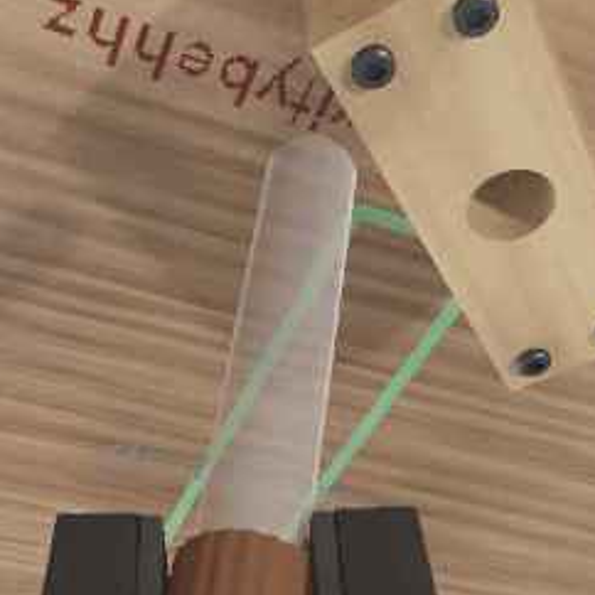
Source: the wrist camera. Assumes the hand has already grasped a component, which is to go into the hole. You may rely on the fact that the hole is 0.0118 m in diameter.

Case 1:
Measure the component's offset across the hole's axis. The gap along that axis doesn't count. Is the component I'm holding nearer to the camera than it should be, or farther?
It's nearer than it should be.
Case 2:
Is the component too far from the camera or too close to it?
Too close to the camera, by 15.2 mm.
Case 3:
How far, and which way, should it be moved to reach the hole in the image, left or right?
23.8 mm right
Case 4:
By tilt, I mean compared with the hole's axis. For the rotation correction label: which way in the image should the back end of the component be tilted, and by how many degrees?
Right, 10°
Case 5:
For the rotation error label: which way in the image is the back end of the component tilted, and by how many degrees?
Left, 10°
